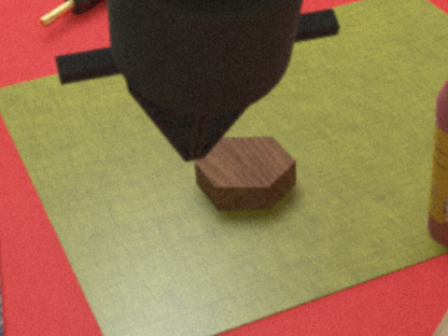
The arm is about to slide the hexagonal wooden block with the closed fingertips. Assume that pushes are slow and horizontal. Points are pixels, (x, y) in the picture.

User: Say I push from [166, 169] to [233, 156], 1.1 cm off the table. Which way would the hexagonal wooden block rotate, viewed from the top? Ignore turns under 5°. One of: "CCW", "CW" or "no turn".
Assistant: CW
